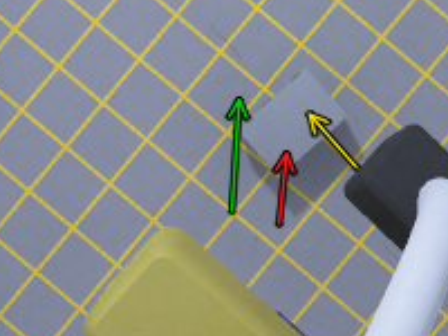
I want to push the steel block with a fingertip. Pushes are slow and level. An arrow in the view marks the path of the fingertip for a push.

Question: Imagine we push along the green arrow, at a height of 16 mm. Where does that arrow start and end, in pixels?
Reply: From [232, 212] to [239, 99]

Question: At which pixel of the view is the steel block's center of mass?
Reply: [291, 121]

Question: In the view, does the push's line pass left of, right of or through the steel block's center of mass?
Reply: Left of it

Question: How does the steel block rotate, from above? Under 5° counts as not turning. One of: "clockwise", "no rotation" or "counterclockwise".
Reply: clockwise
